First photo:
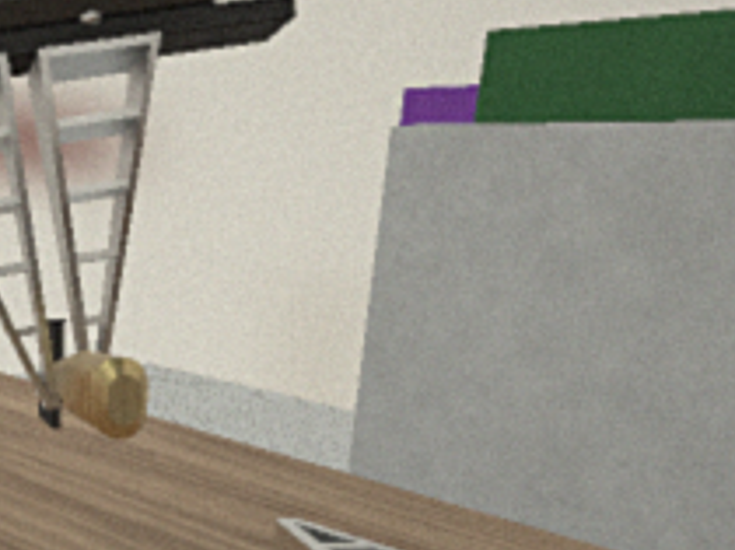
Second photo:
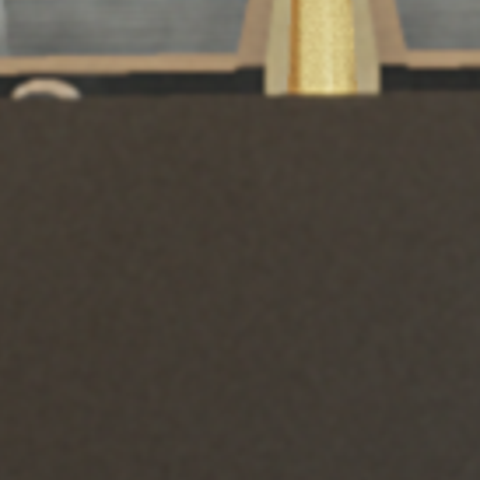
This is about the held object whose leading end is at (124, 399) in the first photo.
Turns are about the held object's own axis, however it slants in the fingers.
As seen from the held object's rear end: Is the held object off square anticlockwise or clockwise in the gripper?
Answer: Anticlockwise
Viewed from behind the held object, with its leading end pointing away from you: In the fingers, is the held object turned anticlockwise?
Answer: Yes
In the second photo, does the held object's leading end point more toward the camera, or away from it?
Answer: Away
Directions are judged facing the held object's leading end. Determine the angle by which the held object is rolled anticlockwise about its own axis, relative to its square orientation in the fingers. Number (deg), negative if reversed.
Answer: -11.9
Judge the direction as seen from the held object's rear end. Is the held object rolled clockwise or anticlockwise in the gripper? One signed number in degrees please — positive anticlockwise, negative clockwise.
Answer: 11.9
